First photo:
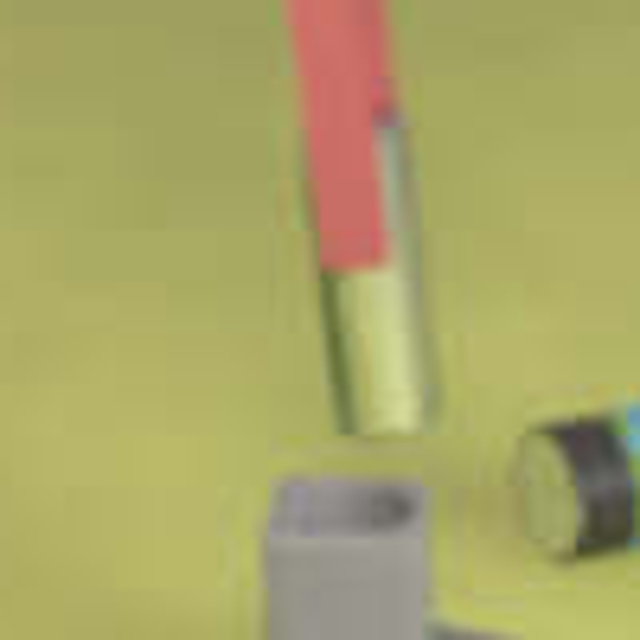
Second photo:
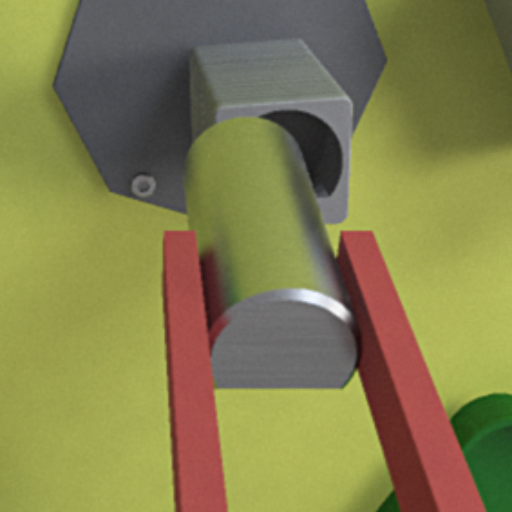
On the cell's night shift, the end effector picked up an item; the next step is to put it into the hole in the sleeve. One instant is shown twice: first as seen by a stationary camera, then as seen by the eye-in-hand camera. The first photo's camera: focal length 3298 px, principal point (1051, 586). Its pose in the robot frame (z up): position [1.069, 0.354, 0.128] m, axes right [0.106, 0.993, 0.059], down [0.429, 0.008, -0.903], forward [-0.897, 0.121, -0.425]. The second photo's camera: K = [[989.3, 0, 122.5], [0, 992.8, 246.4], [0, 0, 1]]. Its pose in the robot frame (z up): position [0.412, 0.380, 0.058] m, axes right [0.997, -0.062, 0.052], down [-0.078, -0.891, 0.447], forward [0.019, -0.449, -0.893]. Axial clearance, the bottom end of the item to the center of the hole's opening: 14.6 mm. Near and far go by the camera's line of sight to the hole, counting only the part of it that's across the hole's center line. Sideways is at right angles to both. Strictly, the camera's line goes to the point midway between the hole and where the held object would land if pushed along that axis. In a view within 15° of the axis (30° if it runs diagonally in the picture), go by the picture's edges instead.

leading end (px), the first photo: (382, 419)
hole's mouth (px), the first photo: (347, 507)
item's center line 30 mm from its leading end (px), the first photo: (363, 277)
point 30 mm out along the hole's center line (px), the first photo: (342, 368)
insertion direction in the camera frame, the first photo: [-0.06, 0.90, 0.42]
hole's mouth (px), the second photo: (283, 167)
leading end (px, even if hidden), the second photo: (242, 169)
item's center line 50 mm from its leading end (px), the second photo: (273, 312)
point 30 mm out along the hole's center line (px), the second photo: (313, 224)
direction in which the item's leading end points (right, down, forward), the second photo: [0.00, -0.54, 0.84]
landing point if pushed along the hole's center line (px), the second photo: (231, 144)
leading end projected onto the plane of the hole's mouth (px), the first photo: (384, 485)
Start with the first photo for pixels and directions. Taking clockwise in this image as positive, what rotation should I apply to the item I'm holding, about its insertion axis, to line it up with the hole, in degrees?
-3°
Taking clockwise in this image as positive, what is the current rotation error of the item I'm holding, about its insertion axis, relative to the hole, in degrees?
+3°
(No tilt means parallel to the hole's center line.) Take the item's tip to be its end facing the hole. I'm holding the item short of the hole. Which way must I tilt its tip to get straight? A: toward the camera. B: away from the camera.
B
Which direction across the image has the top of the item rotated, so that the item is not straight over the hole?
Left
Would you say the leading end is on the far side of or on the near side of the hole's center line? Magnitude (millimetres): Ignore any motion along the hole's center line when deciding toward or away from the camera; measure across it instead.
far side, 10.8 mm
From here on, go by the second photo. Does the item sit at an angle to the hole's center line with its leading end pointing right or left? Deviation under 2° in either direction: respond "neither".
right
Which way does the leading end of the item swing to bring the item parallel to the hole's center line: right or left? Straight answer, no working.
left
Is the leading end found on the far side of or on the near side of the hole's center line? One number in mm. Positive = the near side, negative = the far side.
10.5
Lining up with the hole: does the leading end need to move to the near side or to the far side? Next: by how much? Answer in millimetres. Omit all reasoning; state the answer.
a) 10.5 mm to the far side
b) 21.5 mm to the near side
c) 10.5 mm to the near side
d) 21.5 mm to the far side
a
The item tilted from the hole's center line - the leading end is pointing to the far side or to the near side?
near side
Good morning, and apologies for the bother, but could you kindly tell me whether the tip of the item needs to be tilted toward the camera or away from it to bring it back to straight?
Away
